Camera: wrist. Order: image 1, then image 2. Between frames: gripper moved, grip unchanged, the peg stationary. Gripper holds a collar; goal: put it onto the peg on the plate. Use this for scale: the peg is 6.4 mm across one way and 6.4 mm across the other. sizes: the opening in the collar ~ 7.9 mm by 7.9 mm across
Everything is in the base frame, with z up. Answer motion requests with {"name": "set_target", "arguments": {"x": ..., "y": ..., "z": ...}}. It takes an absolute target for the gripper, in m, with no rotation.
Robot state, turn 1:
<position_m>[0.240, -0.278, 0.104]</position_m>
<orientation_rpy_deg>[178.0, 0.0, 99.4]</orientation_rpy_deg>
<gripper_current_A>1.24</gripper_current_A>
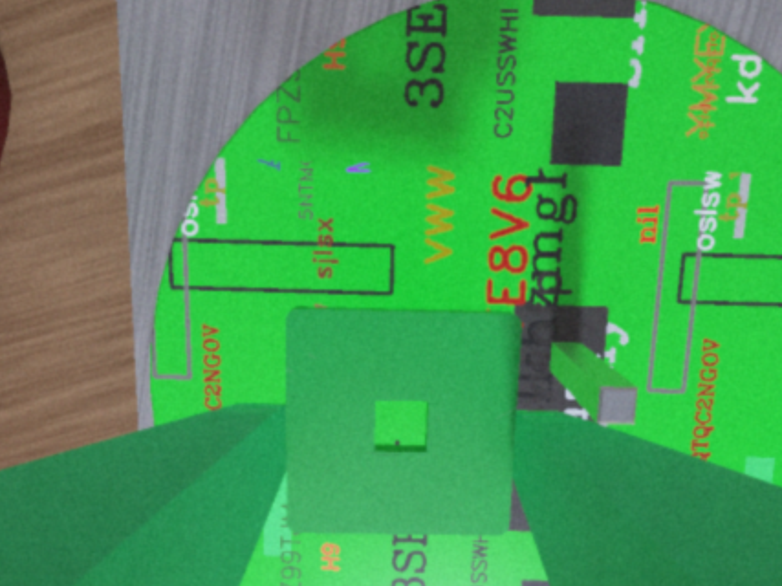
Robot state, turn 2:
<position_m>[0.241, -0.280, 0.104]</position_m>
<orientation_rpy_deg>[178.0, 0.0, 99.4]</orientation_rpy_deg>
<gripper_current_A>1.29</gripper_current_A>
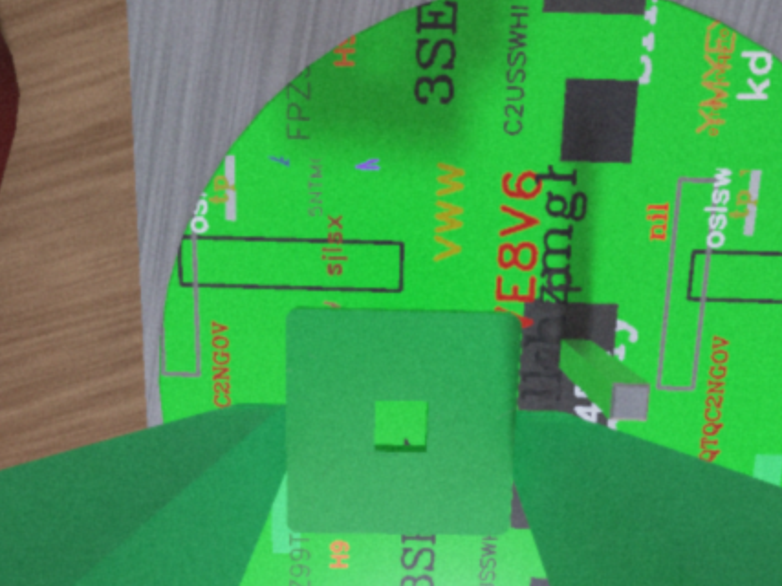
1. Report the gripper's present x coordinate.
0.241 m
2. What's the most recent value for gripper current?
1.29 A
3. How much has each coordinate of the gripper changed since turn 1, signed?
[0.001, -0.002, 0.000]
